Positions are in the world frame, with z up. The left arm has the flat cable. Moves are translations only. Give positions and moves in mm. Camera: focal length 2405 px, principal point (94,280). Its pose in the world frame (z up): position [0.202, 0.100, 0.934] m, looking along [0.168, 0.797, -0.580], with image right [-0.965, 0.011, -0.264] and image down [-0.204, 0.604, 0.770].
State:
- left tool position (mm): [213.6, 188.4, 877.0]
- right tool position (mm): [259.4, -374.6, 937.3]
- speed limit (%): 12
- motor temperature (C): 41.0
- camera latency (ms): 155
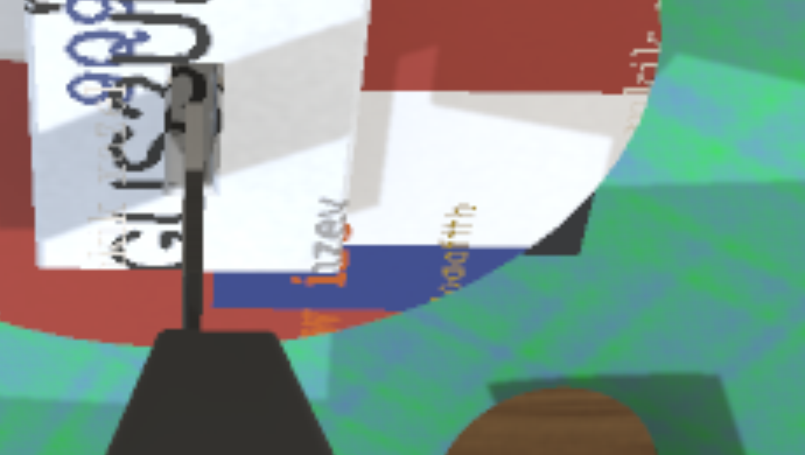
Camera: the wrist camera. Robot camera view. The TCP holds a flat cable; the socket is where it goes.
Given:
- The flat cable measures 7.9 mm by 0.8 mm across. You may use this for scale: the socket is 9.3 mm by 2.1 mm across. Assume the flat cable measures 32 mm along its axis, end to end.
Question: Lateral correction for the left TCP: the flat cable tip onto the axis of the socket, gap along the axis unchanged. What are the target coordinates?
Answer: [213.6, 188.4, 877.0]
